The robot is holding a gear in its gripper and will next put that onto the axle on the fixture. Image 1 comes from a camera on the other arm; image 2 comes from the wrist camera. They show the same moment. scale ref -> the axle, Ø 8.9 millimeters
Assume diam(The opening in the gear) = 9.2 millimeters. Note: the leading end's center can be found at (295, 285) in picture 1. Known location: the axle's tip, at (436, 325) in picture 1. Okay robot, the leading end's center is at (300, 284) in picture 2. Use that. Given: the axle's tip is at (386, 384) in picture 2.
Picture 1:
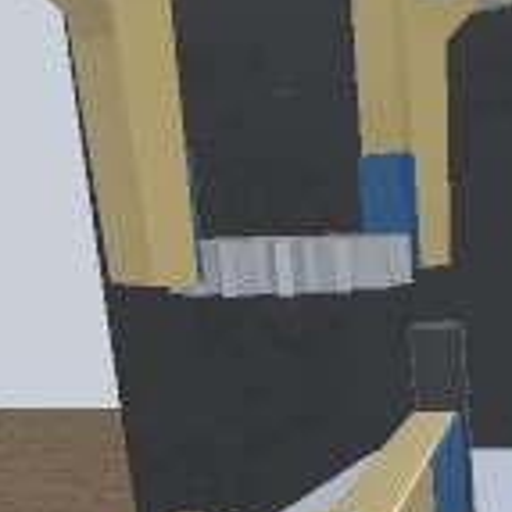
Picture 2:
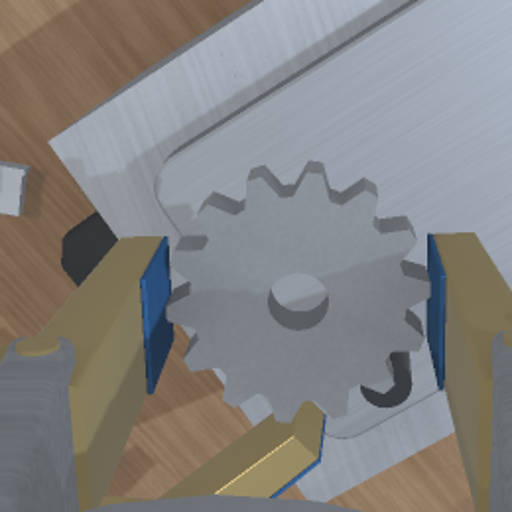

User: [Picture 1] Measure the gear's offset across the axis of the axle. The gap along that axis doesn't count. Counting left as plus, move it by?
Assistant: -22.7 mm
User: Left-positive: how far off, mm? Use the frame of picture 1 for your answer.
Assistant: 22.7 mm
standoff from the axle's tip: 0.0071 m
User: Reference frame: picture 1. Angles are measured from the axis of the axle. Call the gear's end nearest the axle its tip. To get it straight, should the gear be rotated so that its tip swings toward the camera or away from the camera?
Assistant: Away from the camera
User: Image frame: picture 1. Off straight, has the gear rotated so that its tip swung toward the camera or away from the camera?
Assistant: Toward the camera
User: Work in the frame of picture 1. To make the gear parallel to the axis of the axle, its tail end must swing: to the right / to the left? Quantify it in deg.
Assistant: left, 1°
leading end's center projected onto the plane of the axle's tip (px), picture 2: (302, 269)
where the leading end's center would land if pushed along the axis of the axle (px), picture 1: (300, 326)
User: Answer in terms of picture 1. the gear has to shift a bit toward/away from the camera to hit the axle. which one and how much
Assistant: toward, 10.0 mm
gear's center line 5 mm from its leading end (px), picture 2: (299, 295)
